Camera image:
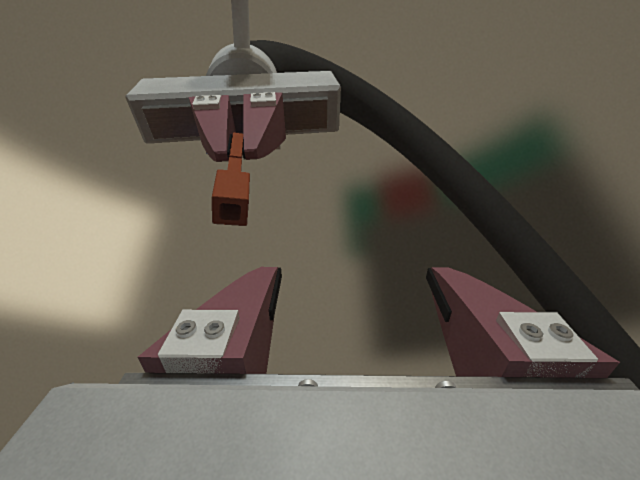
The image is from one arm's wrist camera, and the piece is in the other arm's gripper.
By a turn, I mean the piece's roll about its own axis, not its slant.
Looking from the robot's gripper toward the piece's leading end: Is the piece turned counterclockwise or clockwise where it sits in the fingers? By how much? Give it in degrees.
12 deg counterclockwise
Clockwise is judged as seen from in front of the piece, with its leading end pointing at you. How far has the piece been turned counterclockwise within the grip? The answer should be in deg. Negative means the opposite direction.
-12
